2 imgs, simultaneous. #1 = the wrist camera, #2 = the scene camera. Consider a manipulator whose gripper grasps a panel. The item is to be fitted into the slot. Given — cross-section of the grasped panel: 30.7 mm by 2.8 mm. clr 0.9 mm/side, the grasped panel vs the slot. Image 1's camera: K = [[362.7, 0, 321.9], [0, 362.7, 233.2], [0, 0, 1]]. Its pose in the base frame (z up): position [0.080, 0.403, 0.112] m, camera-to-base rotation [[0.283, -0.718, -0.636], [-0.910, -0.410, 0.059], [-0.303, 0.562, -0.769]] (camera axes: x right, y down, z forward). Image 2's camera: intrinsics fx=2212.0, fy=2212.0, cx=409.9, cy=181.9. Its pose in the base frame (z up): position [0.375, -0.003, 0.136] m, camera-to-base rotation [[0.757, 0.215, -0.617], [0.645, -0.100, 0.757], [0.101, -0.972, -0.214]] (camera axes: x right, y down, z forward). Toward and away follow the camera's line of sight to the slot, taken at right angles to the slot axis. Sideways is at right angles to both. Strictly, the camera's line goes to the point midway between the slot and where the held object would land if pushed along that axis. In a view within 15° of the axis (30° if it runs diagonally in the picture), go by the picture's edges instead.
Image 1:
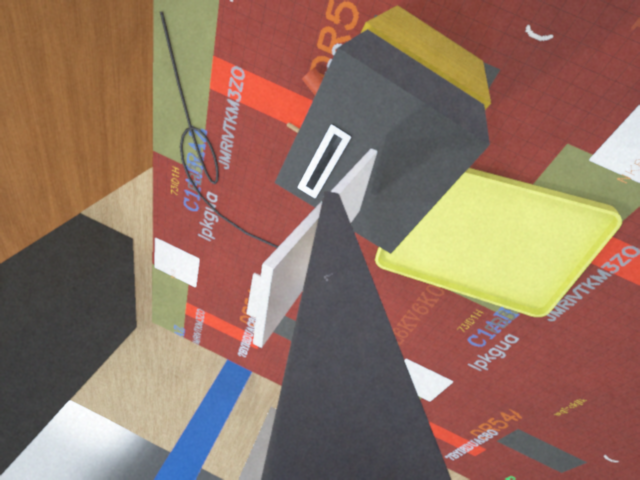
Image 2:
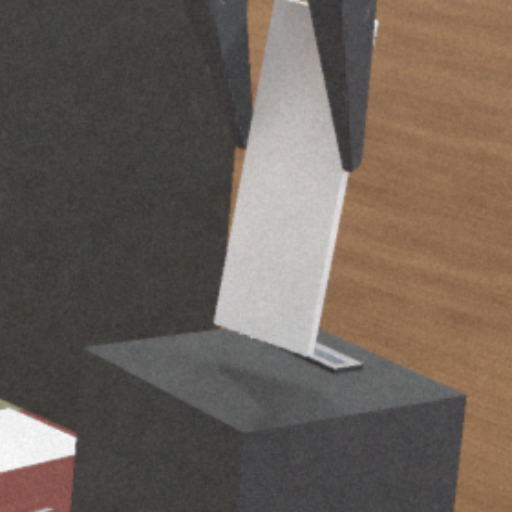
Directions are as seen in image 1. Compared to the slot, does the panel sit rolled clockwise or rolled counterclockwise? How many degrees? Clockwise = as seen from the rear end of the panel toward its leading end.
counterclockwise, 16°
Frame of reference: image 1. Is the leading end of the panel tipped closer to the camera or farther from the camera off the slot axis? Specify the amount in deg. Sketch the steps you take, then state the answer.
If it were straight, the panel would be seen about 29° from end-on
It's seen about 29° from end-on
Its rear end leans 29 - 29 = 0°
So: 0°
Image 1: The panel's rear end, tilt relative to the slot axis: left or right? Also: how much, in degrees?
left, 7°
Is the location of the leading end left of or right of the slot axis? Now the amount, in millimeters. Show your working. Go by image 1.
Leading end at (365, 181), slot at (322, 164)
Gap along the axis ≈ 6.3 mm
Pushed straight in, it lands at (367, 175)
Its miss has a component of 44.5 px right
Scale that way ≈ 2.15 px/mm
Offset = 44.5 / 2.15 = 20.7 mm
So: right, 20.7 mm
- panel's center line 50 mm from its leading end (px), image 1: (320, 237)
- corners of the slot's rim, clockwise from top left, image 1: (333, 133), (342, 138), (312, 191), (304, 186)
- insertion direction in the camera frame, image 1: [0.30, -0.56, 0.77]
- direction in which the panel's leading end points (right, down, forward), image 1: [0.40, -0.49, 0.78]
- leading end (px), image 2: (262, 339)
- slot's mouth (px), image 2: (305, 345)
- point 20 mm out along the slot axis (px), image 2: (312, 274)
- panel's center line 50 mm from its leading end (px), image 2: (298, 153)
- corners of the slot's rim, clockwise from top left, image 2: (262, 330), (276, 328), (349, 362), (335, 364)
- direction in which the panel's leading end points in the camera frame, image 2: [-0.19, 0.97, 0.15]
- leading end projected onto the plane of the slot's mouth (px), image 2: (260, 363)
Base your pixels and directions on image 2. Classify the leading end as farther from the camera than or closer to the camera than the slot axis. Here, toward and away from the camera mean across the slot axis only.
closer
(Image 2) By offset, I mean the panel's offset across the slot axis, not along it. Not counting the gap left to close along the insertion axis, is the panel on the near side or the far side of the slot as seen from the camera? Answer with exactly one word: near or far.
near
